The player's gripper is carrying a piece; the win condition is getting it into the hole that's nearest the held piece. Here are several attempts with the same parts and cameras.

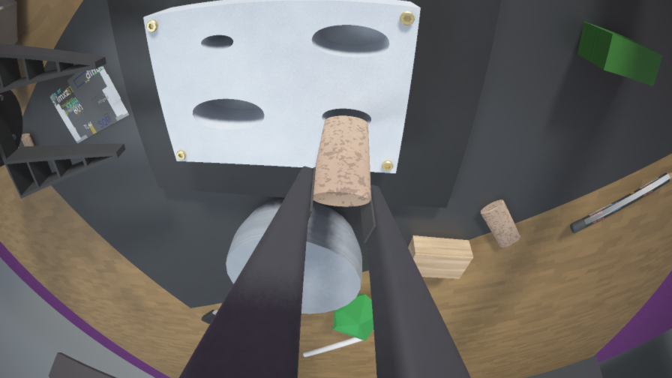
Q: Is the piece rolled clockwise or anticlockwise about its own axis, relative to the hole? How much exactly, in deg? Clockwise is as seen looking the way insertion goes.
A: 0 degrees

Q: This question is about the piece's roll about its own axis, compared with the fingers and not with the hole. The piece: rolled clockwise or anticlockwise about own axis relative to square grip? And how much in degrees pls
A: anticlockwise, 17 degrees

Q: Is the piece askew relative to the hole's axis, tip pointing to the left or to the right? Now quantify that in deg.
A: 0 degrees

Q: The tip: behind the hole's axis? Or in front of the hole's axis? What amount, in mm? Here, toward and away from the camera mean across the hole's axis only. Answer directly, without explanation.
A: behind, 1.4 mm

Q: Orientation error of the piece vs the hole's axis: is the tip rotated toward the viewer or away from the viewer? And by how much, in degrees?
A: 0 degrees

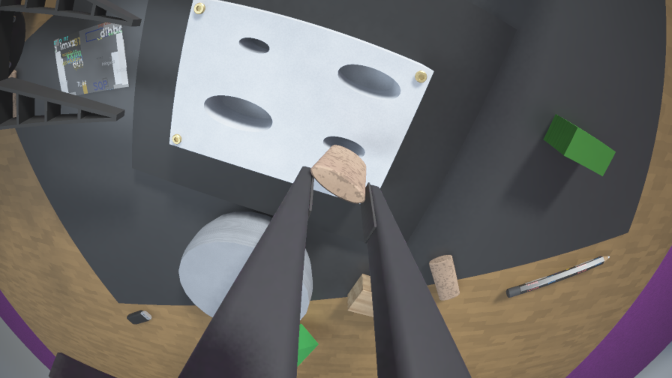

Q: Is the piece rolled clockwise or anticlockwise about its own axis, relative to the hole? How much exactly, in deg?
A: clockwise, 12 degrees

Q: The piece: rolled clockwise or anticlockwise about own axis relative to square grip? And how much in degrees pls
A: clockwise, 14 degrees

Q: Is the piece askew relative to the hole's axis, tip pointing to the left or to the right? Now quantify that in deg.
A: right, 4 degrees

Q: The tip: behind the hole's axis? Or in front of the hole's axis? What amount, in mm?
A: behind, 0.3 mm

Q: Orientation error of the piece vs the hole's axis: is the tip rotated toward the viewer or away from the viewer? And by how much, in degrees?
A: away, 15 degrees
